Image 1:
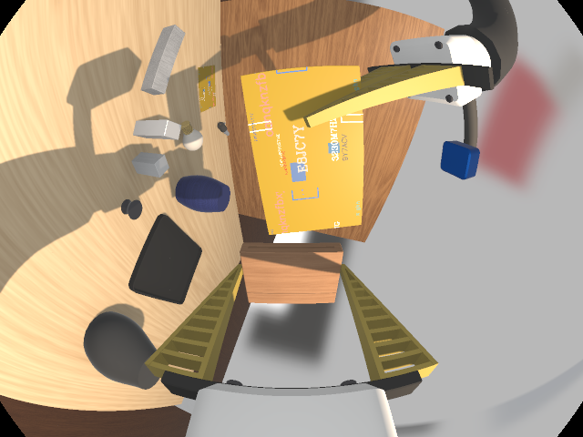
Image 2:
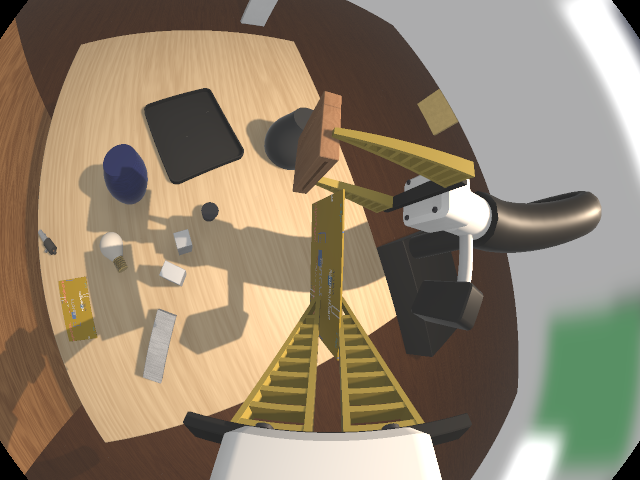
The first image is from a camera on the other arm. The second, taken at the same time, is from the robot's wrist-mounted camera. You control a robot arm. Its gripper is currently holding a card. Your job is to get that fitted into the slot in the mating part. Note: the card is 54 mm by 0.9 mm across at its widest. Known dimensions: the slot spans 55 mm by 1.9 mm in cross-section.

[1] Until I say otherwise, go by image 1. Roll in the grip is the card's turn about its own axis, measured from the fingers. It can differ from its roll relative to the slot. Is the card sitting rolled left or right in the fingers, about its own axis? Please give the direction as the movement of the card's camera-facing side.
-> left
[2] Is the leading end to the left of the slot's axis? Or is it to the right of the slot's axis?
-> right
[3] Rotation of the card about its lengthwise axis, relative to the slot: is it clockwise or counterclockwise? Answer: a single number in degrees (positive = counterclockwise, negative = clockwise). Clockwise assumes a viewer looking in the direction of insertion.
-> 1
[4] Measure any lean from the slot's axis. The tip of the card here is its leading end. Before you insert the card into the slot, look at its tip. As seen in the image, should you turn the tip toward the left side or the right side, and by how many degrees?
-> The left side, 6 degrees
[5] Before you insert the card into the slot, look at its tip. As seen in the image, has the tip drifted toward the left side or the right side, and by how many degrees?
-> The right side, 6 degrees
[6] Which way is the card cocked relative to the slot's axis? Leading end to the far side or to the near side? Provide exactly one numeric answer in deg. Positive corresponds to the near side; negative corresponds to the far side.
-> -5
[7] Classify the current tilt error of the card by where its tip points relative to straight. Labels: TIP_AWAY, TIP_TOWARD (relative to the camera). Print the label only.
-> TIP_AWAY
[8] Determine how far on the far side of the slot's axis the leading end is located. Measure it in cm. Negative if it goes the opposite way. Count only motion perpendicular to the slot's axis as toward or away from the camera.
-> -0.5
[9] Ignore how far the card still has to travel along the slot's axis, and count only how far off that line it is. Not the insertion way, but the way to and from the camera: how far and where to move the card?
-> 5 mm farther from the camera
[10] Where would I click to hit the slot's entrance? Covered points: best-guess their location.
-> (291, 247)
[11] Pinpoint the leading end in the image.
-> (315, 229)
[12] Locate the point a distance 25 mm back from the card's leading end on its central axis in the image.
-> (312, 189)
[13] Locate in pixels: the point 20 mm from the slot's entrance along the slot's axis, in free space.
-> (291, 219)
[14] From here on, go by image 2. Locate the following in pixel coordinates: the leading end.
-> (325, 197)
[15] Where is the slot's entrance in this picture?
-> (311, 178)
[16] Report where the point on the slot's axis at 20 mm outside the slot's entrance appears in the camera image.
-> (309, 208)
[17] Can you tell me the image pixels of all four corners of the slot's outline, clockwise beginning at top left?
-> (324, 161), (327, 162), (302, 191), (299, 190)
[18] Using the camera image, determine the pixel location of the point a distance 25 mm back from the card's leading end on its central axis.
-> (324, 240)
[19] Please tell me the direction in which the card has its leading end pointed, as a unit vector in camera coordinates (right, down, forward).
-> [0.02, -1.00, -0.01]
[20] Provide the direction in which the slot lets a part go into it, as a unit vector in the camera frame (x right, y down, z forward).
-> [0.07, -0.99, 0.13]
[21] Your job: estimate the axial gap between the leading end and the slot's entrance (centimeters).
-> 1.6
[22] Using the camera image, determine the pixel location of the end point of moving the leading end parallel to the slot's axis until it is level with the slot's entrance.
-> (327, 172)
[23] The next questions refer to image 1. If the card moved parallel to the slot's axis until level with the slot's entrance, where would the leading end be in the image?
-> (314, 252)
